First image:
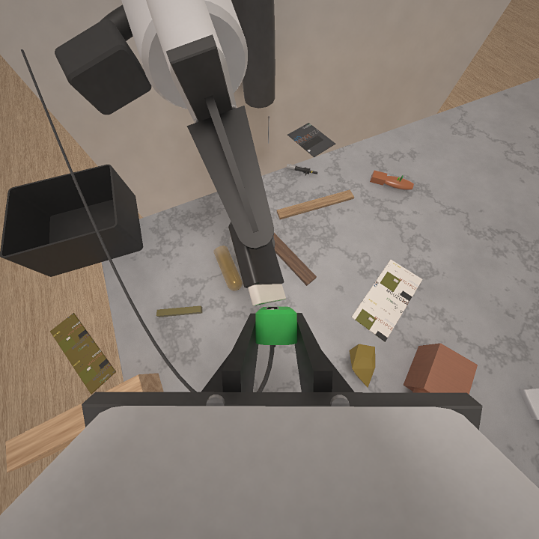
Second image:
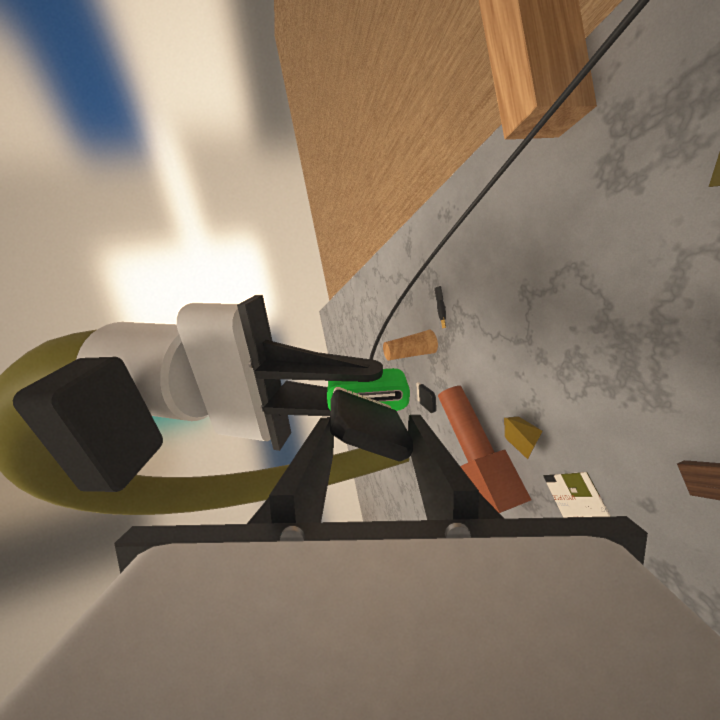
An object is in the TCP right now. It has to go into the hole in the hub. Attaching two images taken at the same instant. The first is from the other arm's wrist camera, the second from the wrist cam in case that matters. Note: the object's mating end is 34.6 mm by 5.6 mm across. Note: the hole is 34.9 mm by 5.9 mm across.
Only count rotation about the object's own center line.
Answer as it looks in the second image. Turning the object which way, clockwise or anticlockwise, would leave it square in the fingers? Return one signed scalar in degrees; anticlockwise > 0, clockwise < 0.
25
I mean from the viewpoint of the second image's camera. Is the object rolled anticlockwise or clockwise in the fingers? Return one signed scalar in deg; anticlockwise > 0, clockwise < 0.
-25
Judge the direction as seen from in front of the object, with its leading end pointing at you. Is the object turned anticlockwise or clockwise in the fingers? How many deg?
anticlockwise, 25°
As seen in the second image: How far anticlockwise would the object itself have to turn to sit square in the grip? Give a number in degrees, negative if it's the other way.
25
